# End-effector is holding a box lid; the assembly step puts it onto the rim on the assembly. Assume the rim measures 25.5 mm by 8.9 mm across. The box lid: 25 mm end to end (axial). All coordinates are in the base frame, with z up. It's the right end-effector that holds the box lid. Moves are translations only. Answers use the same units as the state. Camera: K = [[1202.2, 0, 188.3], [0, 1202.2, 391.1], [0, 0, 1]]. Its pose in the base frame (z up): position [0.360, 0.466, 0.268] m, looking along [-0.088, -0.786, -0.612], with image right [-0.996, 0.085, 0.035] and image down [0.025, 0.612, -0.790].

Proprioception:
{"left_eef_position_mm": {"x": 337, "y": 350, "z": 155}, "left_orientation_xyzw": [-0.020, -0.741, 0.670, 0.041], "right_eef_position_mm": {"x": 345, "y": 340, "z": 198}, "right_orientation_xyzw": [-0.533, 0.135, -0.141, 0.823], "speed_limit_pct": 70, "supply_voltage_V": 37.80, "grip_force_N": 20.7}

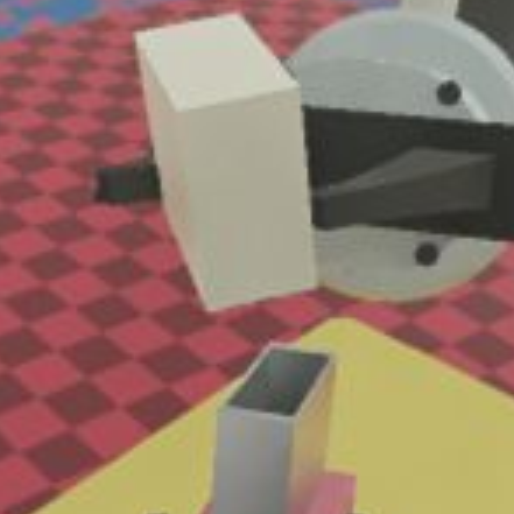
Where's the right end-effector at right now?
{"x": 345, "y": 340, "z": 198}
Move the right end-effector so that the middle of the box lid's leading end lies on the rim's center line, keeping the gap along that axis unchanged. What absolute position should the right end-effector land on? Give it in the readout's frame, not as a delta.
{"x": 340, "y": 355, "z": 202}
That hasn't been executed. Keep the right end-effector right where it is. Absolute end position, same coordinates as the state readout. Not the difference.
{"x": 345, "y": 340, "z": 198}
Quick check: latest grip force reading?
20.7 N
